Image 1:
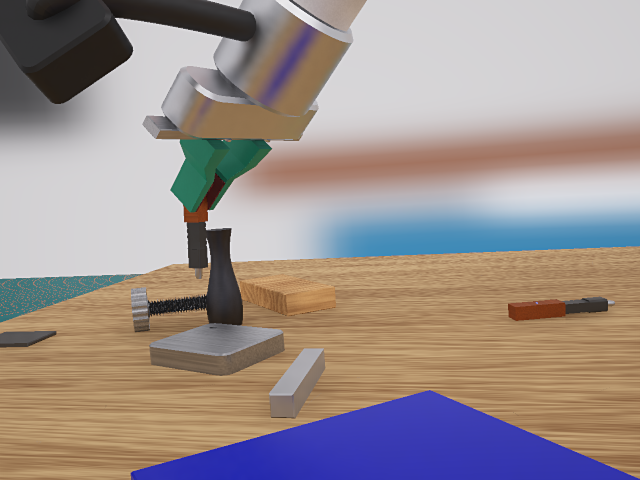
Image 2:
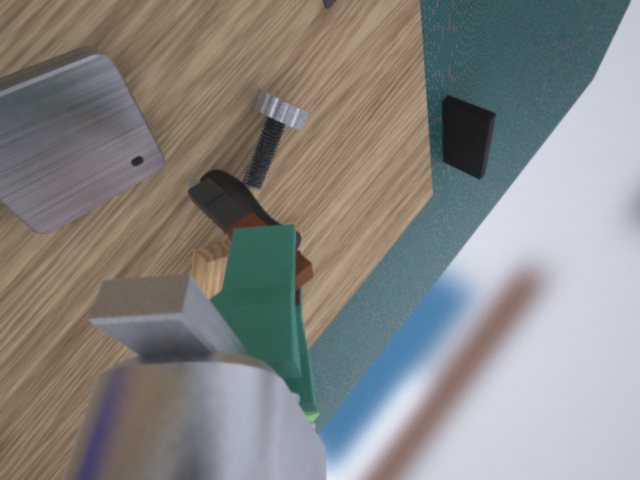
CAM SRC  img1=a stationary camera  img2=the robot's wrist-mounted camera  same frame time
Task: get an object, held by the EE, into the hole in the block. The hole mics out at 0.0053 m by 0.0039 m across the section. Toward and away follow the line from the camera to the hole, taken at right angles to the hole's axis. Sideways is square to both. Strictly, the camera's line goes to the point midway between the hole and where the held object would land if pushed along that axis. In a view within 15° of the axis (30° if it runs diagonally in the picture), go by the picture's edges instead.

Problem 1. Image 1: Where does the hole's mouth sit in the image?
(213, 327)
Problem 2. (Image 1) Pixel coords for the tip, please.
(199, 278)
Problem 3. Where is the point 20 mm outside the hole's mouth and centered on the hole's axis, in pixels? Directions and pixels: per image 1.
(210, 293)
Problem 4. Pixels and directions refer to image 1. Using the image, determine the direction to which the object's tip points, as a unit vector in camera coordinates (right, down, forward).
[0.03, 1.00, 0.09]
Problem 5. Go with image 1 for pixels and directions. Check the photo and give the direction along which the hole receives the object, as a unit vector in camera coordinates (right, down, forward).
[0.07, 0.99, 0.10]
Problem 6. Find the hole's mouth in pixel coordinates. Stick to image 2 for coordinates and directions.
(137, 161)
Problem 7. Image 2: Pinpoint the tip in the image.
(192, 182)
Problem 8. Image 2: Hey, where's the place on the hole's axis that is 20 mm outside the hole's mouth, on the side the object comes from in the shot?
(160, 182)
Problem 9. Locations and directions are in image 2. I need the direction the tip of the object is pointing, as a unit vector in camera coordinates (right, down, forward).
[-0.69, -0.56, 0.45]
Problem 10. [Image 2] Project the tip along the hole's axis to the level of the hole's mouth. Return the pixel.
(157, 153)
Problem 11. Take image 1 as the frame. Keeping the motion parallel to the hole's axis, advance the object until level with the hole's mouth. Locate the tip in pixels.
(203, 326)
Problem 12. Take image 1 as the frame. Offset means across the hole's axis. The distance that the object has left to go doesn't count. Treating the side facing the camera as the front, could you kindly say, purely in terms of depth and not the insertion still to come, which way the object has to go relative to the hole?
Toward the front
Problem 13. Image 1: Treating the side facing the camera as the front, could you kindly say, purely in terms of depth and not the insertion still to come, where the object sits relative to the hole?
Behind it
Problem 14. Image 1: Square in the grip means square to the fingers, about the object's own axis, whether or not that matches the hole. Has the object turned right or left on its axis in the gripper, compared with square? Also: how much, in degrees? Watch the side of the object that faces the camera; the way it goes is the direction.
left, 1.8°
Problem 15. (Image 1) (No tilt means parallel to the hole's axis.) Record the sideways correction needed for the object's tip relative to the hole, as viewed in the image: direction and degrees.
Right, 2.1°
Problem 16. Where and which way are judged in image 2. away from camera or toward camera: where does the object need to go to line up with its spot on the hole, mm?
toward camera, 3.7 mm
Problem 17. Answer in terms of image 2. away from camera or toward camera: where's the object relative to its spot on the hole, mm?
away from camera, 3.7 mm
